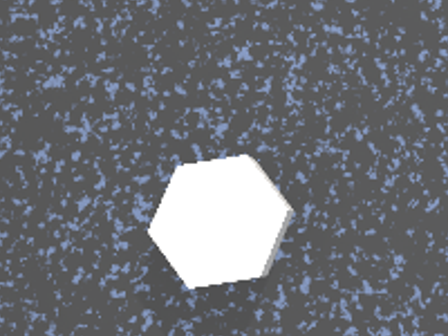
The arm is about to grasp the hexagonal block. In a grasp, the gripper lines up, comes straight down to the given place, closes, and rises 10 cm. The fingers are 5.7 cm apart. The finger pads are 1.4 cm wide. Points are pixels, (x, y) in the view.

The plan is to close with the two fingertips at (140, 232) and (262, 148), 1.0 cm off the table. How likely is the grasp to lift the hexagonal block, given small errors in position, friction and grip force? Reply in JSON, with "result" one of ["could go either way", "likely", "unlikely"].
{"result": "likely"}
